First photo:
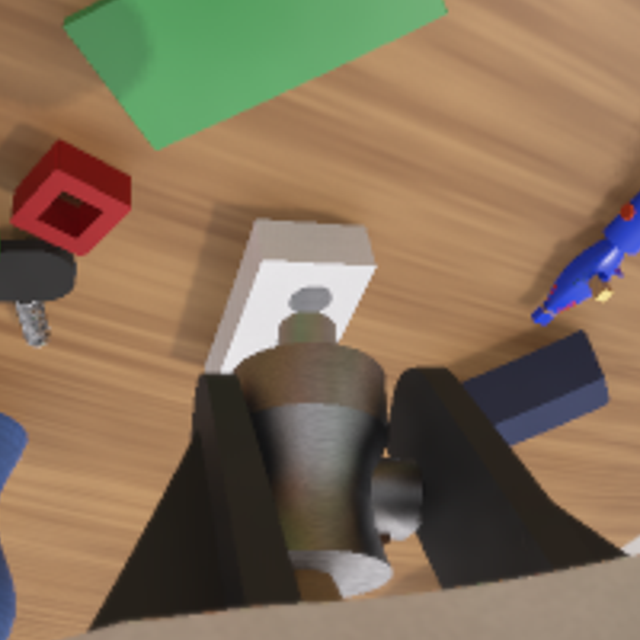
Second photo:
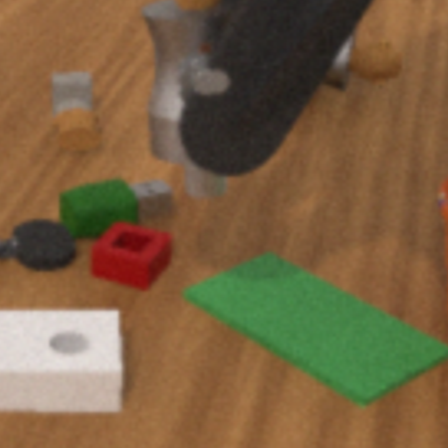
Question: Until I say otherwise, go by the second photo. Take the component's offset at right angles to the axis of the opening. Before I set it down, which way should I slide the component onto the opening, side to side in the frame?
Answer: Left
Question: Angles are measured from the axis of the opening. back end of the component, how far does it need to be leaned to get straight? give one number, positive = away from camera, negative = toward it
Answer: -6°
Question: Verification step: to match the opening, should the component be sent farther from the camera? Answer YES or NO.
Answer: NO
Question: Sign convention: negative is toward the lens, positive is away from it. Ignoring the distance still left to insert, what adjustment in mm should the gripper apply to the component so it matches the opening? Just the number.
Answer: -16
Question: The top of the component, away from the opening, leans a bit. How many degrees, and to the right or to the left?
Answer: 6° to the left
